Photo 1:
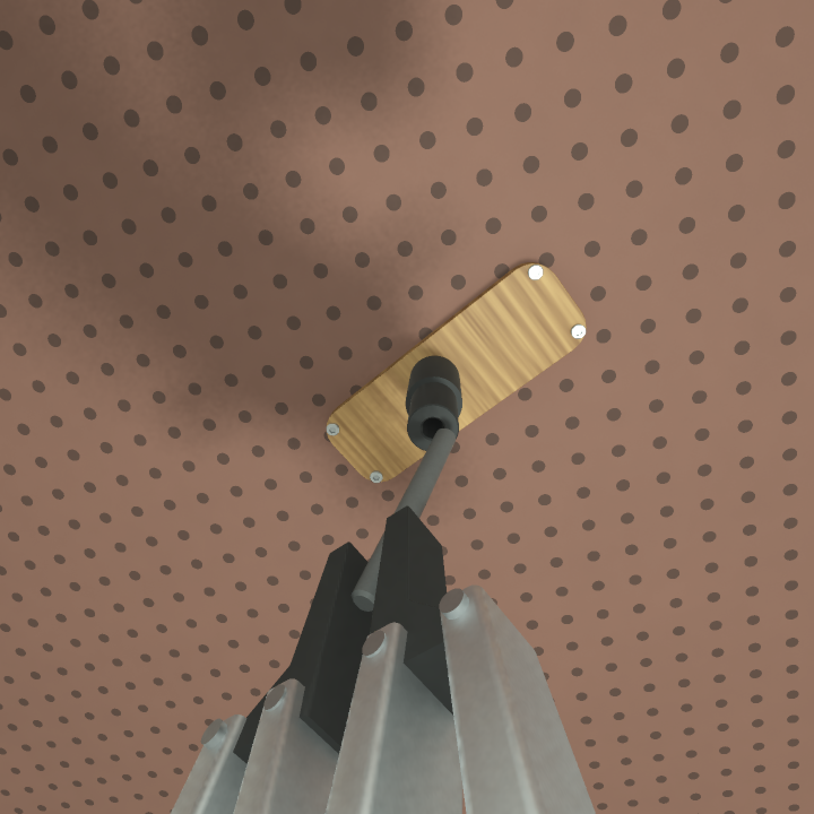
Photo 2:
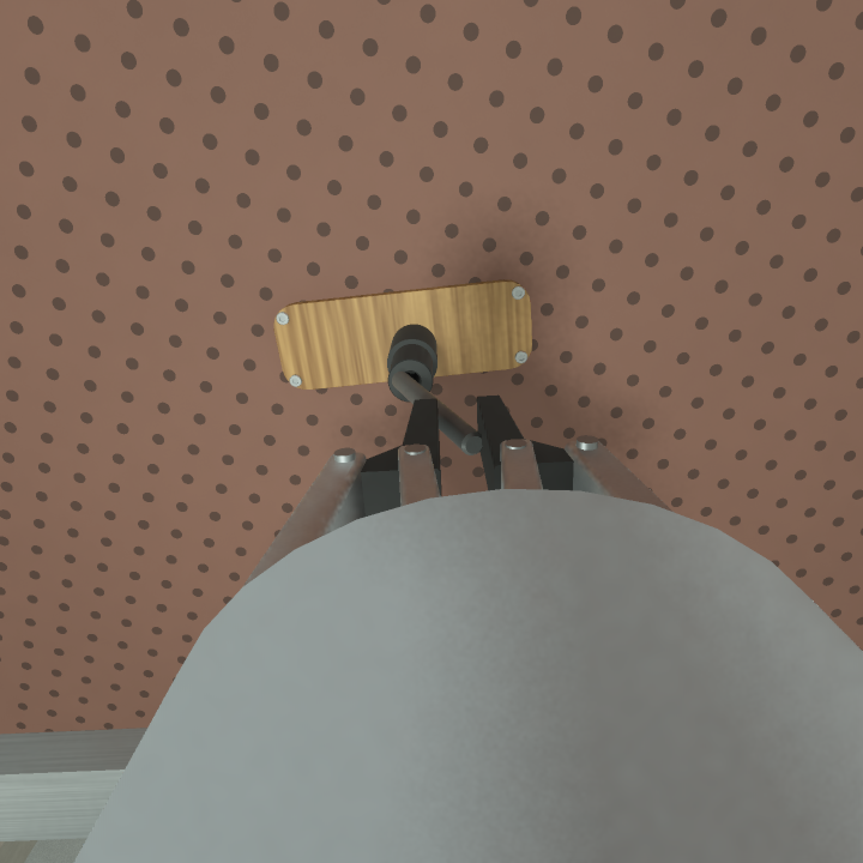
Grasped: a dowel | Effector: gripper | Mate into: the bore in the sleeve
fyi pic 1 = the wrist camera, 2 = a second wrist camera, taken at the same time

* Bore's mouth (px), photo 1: [432, 428]
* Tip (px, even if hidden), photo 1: [446, 435]
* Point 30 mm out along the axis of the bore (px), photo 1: [431, 471]
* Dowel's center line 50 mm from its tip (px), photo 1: [389, 550]
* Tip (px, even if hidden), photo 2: [399, 379]
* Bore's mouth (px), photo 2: [410, 381]
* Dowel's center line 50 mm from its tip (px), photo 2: [451, 424]
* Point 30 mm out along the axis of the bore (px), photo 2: [407, 408]
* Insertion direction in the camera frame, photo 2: [0.00, -0.38, 0.92]
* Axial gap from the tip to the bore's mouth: 5 mm
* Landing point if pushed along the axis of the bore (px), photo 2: [400, 375]
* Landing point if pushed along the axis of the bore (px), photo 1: [446, 429]
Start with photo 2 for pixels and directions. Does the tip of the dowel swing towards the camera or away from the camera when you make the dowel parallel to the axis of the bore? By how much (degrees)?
Towards, 4.2°
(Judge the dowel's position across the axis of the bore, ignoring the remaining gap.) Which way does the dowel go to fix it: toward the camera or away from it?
Away from the camera, 2 mm.
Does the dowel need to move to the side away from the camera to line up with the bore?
Yes
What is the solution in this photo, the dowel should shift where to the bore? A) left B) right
B
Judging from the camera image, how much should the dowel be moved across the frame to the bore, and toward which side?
4 mm toward the right
